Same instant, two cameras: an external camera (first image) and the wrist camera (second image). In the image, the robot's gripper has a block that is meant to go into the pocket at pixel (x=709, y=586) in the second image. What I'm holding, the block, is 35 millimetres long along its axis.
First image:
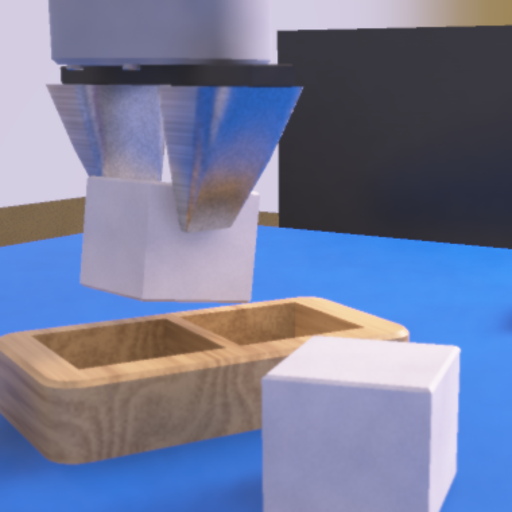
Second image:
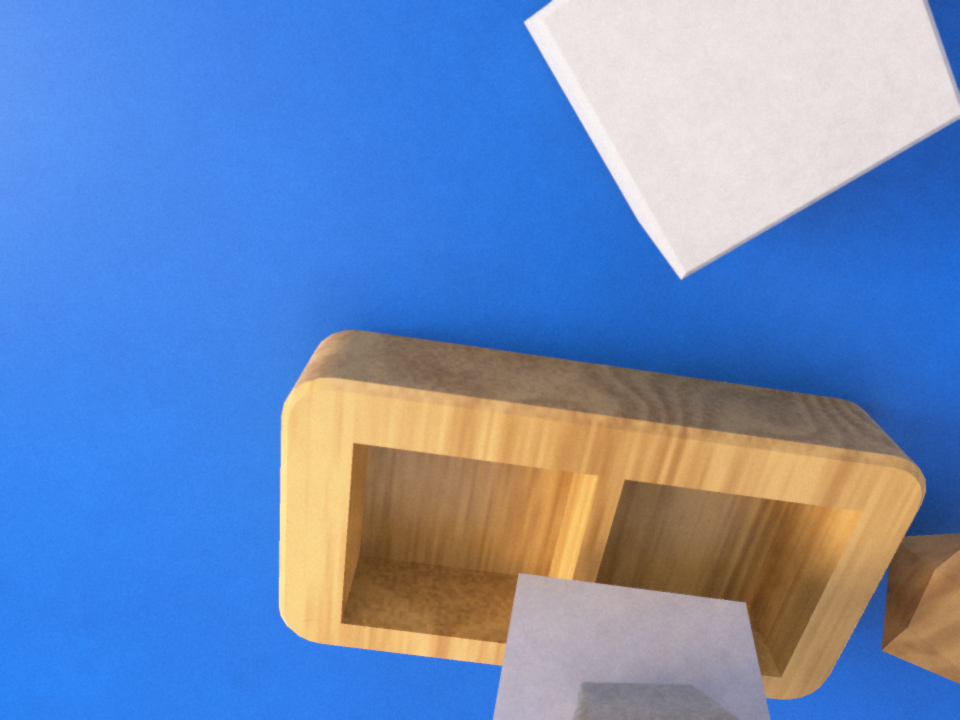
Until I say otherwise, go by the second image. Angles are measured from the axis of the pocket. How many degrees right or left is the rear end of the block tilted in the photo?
9° left.
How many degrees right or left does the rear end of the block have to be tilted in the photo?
9° right.
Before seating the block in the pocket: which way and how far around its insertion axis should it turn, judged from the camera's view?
clockwise 8°
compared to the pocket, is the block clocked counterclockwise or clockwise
counterclockwise
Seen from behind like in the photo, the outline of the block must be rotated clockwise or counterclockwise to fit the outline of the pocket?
clockwise
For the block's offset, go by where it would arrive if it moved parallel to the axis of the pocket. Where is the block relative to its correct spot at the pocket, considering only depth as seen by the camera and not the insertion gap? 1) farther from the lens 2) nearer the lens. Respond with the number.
1
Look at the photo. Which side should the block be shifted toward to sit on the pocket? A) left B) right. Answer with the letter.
B
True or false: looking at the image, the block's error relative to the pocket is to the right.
False
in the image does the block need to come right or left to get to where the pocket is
right
